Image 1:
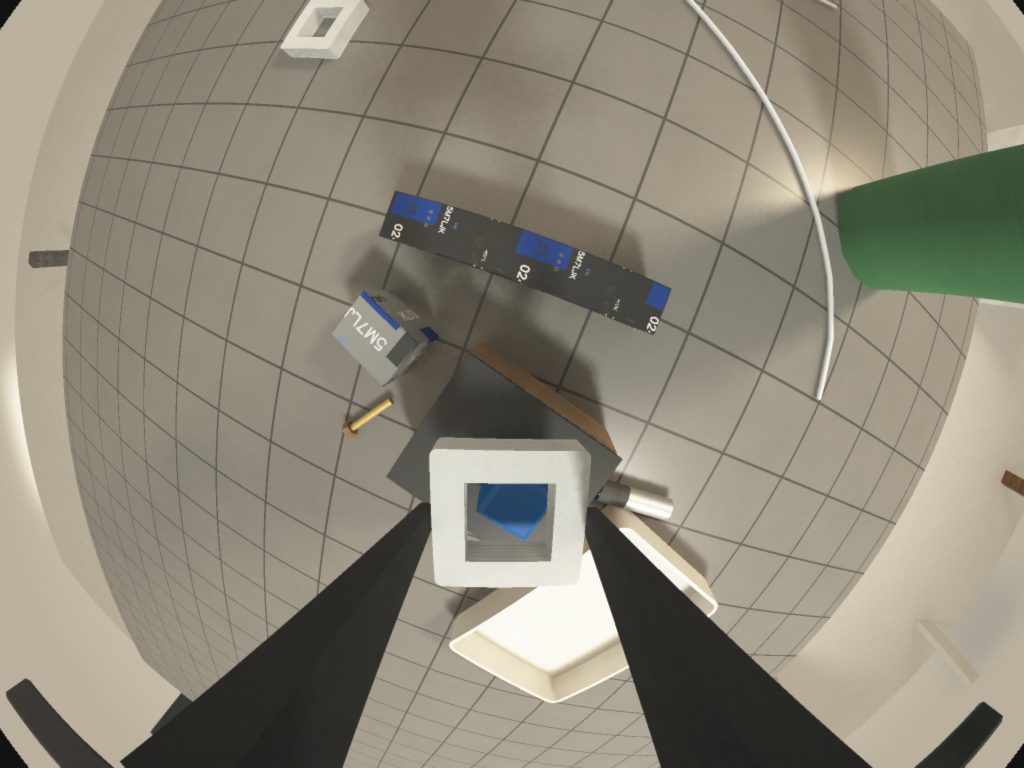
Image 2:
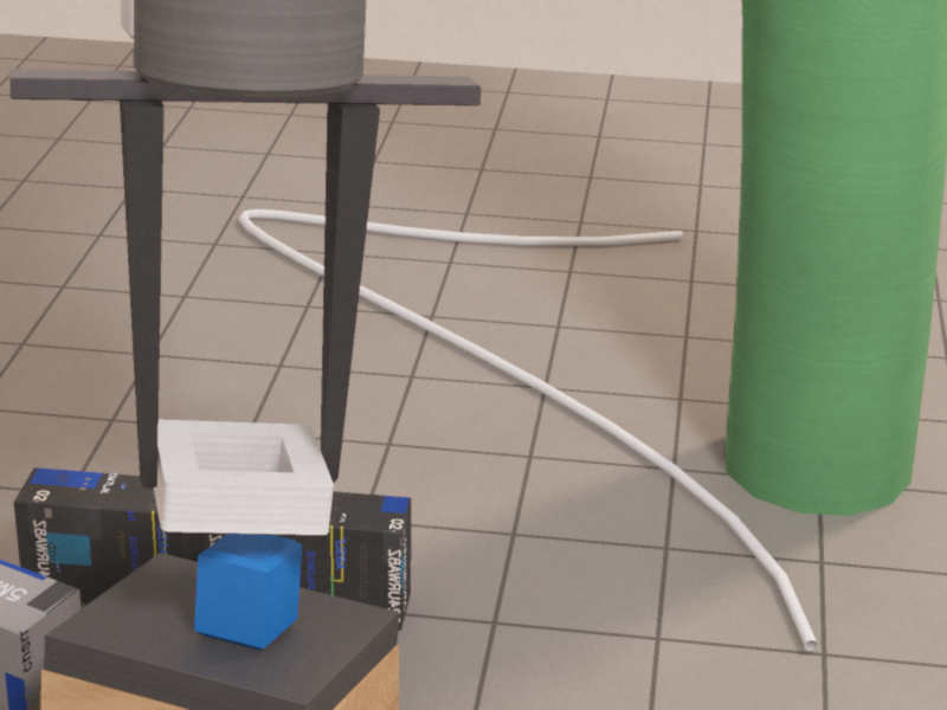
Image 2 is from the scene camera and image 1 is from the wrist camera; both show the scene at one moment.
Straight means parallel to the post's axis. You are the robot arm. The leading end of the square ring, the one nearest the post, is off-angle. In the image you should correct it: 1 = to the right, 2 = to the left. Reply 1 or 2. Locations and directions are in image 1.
1
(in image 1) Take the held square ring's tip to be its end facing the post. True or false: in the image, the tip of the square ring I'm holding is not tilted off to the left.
False
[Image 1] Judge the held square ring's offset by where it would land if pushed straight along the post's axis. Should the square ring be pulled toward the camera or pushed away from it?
pushed
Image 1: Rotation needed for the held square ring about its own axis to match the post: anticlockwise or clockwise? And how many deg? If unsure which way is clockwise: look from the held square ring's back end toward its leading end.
33° clockwise
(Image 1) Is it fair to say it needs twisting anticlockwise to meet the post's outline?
No
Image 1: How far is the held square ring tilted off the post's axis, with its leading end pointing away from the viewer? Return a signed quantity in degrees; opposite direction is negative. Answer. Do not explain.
-1
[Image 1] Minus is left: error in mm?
-4 mm
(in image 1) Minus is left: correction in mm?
4 mm
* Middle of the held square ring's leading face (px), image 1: (507, 505)
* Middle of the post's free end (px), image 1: (517, 506)
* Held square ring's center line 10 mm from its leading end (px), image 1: (508, 517)
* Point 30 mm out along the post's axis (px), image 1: (521, 541)
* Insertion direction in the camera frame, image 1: [-0.04, -0.06, 1.00]
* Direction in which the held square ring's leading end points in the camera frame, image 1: [-0.07, -0.08, 0.99]
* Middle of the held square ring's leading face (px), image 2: (237, 499)
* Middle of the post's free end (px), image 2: (251, 544)
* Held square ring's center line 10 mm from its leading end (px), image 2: (239, 469)
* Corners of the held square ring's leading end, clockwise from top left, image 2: (149, 465), (305, 469), (329, 535), (161, 532)
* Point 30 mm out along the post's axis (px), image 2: (256, 452)
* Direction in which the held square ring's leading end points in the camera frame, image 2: [-0.12, 0.94, 0.33]
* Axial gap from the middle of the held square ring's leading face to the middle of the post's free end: 13 mm
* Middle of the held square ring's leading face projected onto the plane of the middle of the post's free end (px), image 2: (234, 537)
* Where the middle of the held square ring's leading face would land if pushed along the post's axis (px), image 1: (506, 493)
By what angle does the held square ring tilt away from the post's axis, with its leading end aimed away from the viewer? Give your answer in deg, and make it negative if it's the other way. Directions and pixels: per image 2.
1
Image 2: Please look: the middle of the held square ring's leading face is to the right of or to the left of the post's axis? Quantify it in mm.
5 mm left
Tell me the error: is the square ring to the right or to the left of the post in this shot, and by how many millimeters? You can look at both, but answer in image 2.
To the left, 5 millimeters
